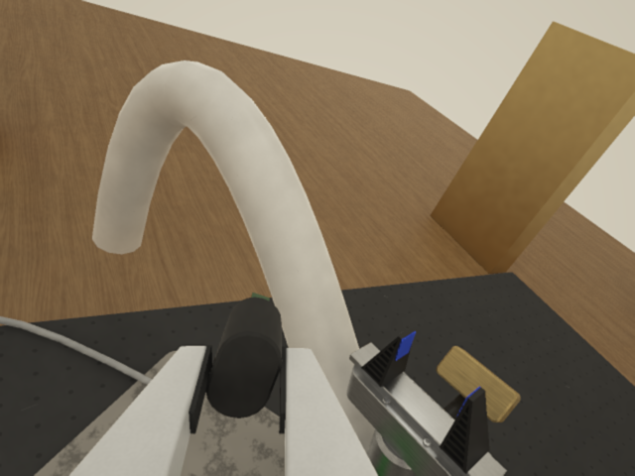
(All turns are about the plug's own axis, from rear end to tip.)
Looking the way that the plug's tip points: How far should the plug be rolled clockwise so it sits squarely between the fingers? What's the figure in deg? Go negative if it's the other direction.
-18

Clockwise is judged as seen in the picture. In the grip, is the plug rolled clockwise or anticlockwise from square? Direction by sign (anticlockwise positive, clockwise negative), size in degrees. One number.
-18

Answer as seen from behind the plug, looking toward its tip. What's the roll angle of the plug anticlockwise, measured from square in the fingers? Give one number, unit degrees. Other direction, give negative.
-18
